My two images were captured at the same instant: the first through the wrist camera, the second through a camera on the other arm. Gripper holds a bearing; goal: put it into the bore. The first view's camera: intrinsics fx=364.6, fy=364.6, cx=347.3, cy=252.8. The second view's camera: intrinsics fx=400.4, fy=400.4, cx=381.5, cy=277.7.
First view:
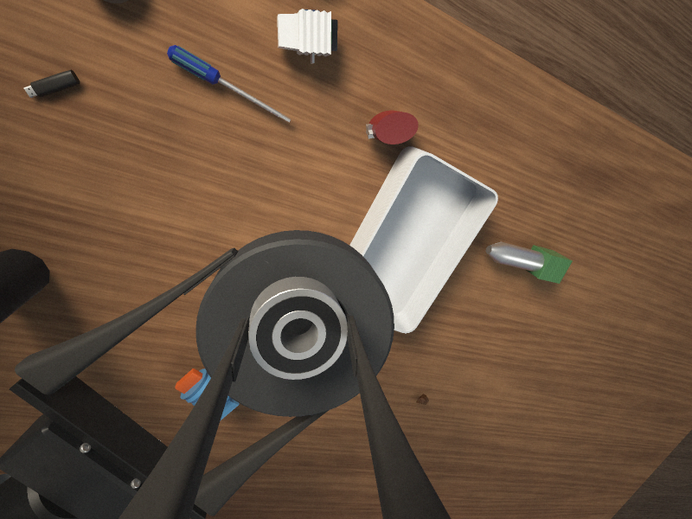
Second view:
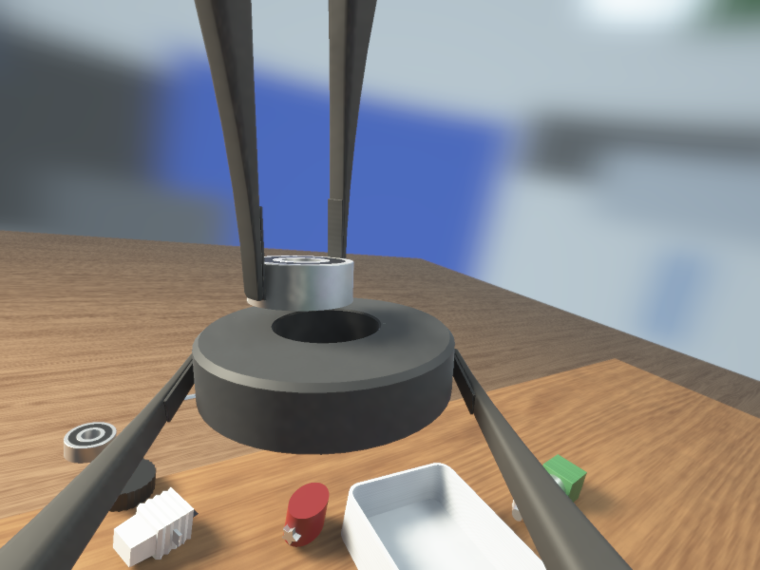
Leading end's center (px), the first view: (296, 319)
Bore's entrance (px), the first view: (305, 328)
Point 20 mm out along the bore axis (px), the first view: (307, 351)
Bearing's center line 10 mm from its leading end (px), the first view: (298, 329)
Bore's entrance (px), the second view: (327, 323)
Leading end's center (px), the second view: (301, 300)
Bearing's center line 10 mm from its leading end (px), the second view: (301, 274)
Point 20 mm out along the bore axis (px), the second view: (327, 273)
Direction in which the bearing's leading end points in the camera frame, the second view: [-0.04, 0.99, 0.13]
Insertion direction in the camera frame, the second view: [-0.02, 0.98, 0.21]
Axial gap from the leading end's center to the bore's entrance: 9 mm
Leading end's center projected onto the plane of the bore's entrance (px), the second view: (301, 321)
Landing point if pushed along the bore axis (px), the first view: (296, 311)
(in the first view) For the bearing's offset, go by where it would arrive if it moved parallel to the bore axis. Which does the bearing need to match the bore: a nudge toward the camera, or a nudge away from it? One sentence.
It needs a nudge away from the camera.
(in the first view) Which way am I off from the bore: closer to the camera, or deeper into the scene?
Closer to the camera.
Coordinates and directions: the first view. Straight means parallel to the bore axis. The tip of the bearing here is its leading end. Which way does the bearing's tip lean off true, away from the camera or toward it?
Away
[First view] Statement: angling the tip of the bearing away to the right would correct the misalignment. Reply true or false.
true
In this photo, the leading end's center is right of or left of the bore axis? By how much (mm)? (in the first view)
4 mm left
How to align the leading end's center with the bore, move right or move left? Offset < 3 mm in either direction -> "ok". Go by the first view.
Right
